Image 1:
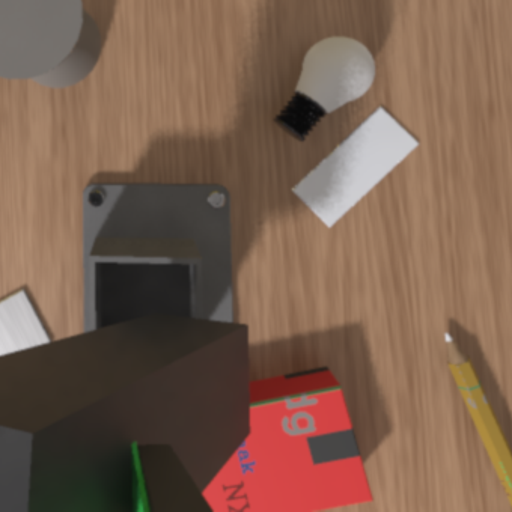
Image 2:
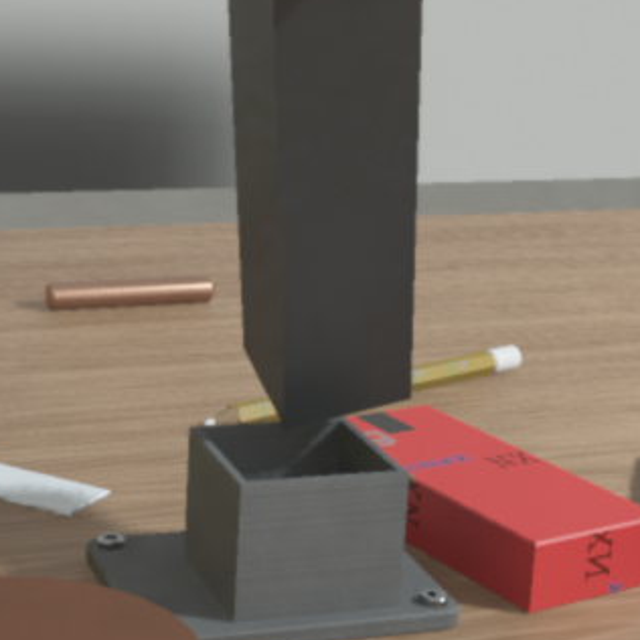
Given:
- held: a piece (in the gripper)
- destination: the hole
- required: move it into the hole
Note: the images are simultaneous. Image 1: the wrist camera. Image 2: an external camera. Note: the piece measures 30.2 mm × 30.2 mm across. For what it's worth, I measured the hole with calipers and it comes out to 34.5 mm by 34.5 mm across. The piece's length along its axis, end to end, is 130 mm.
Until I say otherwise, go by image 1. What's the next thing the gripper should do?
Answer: Tilt the piece's back end 19.4 degrees to the right and 14.8 degrees further from the camera, pivoting on its tip. Shift the piece 15.2 mm to the left and 14.5 mm nearer to the camera. Then push it straight in.
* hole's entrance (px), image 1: (145, 314)
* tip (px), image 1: (200, 369)
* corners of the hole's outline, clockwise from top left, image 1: (94, 261), (196, 264), (198, 369), (95, 364)
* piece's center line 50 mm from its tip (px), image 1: (143, 404)
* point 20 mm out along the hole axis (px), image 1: (146, 336)
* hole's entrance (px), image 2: (296, 449)
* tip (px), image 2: (325, 373)
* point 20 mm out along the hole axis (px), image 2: (301, 363)
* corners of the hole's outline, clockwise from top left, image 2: (199, 428), (341, 420), (397, 470), (246, 481)
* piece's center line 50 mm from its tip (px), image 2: (324, 196)
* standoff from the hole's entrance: 11.8 mm
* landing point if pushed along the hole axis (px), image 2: (322, 421)
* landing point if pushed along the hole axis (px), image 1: (196, 354)
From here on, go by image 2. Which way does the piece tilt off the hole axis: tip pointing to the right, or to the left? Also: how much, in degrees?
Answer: right, 3.3 degrees
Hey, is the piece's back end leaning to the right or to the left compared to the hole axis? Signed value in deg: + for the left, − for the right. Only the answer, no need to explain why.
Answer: 3.3
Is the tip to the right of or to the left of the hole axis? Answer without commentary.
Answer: right
